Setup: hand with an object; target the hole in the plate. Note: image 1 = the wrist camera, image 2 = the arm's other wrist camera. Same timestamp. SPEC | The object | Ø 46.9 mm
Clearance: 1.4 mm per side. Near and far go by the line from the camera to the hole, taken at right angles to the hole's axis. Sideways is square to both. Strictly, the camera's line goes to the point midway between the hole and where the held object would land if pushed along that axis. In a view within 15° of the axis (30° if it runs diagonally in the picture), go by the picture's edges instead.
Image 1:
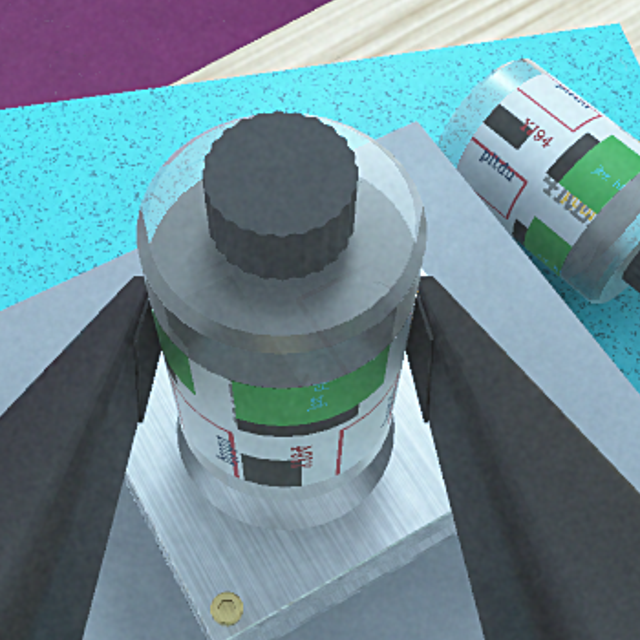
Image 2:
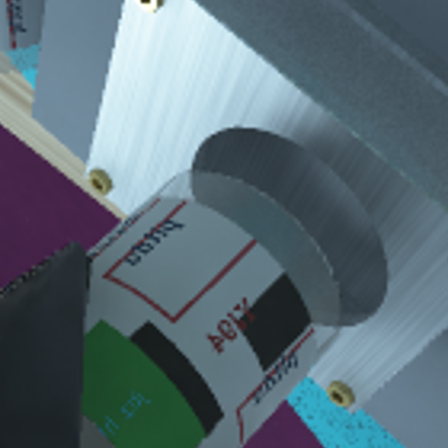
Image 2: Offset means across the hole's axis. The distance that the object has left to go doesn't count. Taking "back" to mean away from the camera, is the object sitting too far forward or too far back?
too far back
